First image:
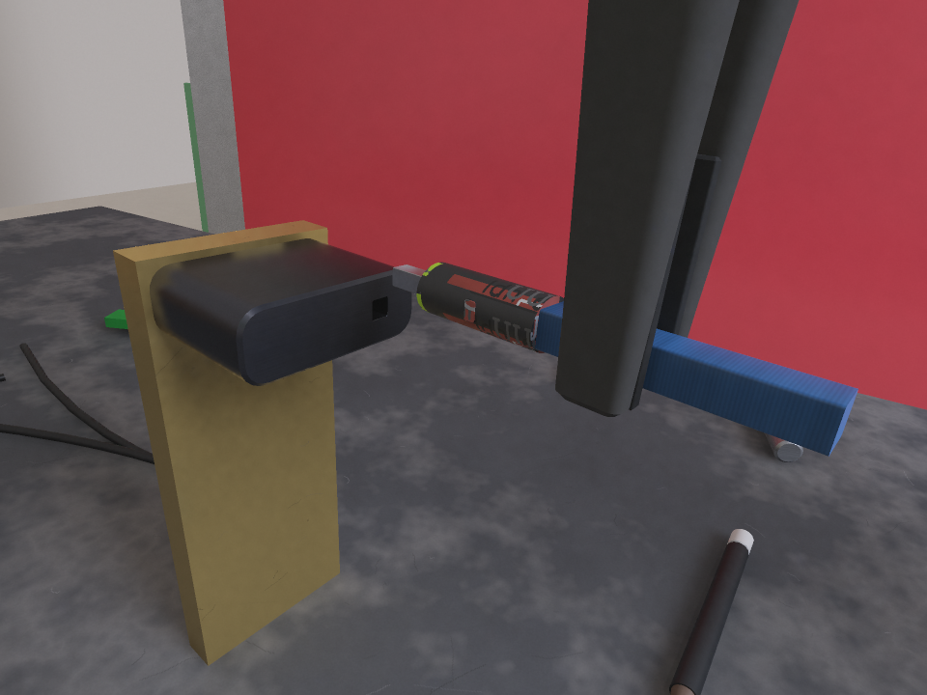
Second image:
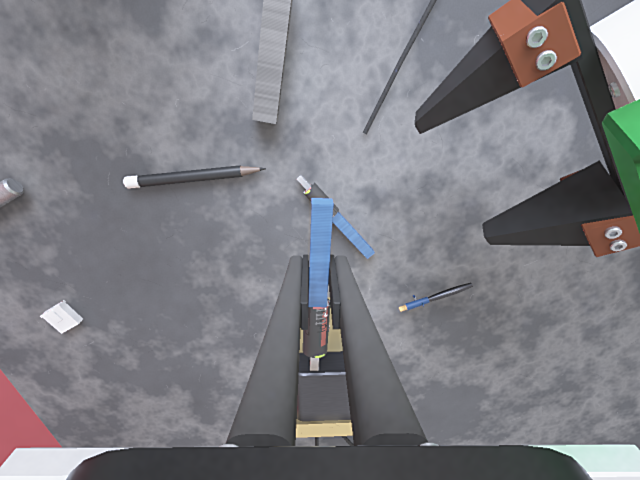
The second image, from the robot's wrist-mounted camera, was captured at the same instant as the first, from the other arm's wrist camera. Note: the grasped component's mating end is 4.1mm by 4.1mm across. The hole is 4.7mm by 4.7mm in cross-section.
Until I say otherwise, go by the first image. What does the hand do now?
Tilt the grasped component's rear end 2 degrees away from the viewer, pivoting on its tip. Move the grasped component 8 mm toward the bottom of the picture and 4 mm away from the viewer. Then slide it straight in.
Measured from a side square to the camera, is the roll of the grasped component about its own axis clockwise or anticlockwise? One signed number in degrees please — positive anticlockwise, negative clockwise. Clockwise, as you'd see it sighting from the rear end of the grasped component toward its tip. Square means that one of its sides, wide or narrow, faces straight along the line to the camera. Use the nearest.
22
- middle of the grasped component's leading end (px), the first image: (399, 275)
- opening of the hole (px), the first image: (380, 308)
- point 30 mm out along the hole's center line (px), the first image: (486, 350)
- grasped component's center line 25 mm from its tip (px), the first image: (490, 305)
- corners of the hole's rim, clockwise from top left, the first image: (372, 301), (387, 296), (387, 315), (372, 320)
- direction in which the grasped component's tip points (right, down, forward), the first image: [-0.75, -0.31, 0.59]
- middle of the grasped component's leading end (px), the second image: (314, 367)
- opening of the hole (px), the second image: (313, 362)
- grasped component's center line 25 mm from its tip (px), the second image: (316, 326)
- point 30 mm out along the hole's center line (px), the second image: (313, 314)
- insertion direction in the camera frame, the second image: [0.00, 0.91, 0.42]
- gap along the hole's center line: 6 mm
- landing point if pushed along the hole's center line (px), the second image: (314, 376)
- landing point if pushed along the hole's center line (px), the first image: (381, 268)
